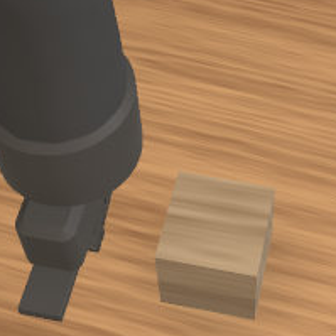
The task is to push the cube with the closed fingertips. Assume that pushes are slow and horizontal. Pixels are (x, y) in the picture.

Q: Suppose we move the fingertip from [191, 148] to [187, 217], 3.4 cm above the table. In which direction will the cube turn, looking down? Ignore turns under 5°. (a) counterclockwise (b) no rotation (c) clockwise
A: a
